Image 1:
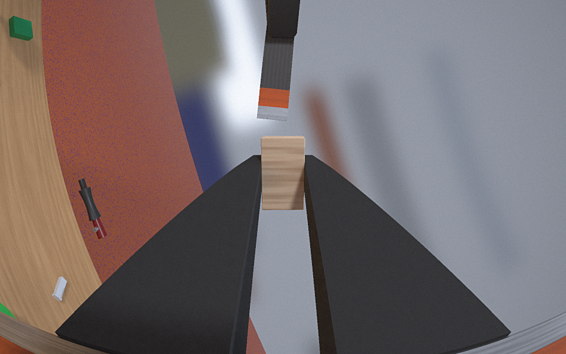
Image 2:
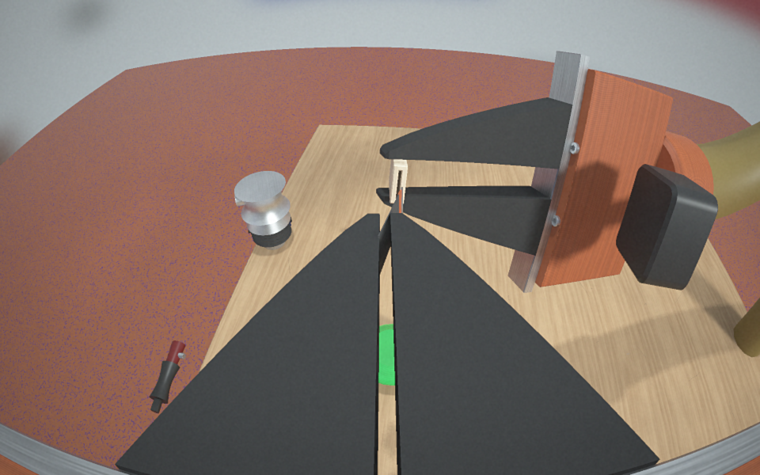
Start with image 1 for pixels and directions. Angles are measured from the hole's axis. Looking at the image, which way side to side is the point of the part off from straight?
Left
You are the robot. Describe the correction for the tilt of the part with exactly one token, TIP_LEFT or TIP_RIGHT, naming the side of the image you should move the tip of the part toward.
TIP_RIGHT
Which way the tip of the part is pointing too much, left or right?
It points too much to the left.
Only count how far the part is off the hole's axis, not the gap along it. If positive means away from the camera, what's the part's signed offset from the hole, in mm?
-1.2 mm
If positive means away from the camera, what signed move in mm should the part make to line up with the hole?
+1.2 mm
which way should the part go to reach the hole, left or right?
right
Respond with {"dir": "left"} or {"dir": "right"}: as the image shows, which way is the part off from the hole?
{"dir": "left"}
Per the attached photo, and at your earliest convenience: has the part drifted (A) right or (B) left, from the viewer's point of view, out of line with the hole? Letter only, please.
B
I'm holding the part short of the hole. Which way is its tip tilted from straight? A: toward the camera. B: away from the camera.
A
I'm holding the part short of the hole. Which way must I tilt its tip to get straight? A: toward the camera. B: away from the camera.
B
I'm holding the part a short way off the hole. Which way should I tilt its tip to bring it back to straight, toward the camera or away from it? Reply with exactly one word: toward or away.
away
